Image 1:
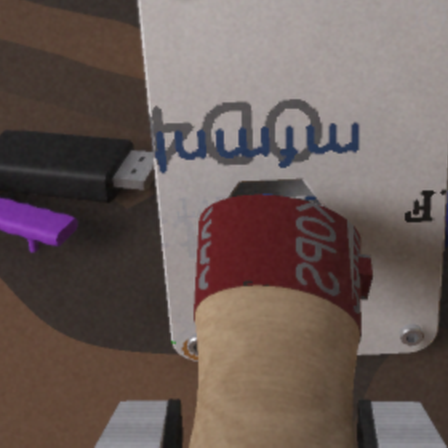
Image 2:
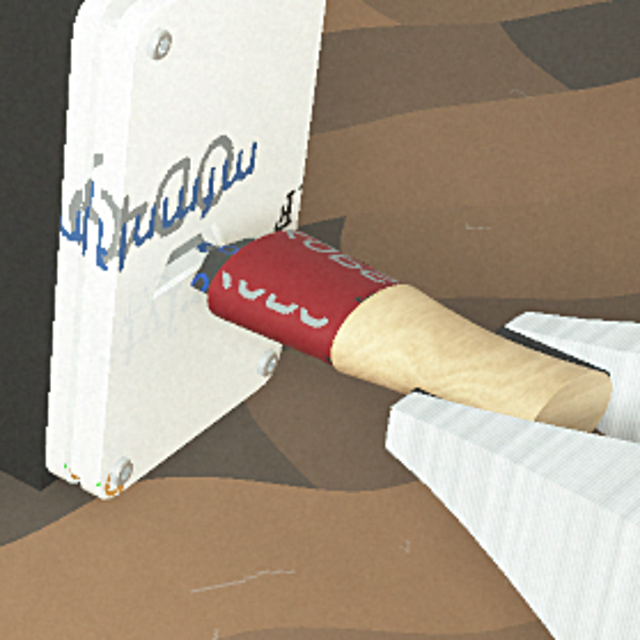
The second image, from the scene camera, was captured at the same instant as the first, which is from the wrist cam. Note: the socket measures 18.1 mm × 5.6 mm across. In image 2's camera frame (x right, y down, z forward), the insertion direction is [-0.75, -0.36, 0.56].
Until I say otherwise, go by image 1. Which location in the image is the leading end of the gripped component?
(280, 208)
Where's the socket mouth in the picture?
(272, 196)
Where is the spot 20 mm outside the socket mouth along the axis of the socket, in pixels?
(278, 271)
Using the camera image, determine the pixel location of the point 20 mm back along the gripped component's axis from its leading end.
(278, 286)
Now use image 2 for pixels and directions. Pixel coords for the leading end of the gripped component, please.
(226, 258)
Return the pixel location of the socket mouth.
(191, 255)
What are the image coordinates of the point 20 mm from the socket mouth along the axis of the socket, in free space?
(300, 303)
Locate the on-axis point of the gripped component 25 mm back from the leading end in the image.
(359, 320)
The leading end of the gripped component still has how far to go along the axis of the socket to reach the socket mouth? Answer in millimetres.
5.6 mm
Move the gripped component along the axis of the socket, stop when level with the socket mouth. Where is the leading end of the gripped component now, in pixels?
(197, 245)
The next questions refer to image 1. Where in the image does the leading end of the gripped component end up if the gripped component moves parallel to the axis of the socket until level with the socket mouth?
(278, 189)
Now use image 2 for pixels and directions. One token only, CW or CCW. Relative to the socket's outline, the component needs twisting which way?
CCW
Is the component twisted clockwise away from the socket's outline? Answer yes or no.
Yes
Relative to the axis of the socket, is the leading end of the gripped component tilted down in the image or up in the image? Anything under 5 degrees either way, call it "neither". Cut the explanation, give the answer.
neither
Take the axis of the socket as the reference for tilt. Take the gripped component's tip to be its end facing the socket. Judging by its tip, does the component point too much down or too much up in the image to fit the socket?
up
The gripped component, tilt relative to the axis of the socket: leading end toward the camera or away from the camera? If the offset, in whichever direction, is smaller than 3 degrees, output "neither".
away
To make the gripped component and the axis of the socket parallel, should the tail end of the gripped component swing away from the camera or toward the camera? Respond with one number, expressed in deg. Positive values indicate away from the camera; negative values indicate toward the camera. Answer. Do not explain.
4
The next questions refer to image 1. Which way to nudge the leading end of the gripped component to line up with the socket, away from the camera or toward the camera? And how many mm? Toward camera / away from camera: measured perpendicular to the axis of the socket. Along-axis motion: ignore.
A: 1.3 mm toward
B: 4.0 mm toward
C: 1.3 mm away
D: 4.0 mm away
C
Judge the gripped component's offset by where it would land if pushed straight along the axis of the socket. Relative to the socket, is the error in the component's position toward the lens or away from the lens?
Toward the lens
